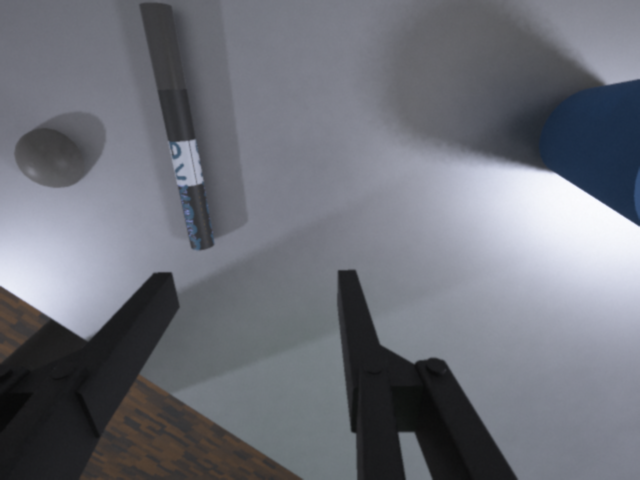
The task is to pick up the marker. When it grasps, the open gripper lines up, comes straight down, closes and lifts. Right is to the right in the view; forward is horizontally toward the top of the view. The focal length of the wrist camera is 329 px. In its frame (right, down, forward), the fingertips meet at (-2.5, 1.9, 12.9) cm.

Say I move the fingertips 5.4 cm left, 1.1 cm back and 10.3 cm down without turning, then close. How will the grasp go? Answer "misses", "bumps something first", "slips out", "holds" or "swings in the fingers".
holds

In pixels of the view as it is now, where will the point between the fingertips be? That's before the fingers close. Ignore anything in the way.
(203, 220)

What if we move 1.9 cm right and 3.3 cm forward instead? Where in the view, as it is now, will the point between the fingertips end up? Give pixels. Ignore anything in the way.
(304, 209)

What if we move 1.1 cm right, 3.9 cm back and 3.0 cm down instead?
(293, 319)

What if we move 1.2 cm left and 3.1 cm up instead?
(200, 347)

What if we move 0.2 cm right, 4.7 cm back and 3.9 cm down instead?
(278, 320)
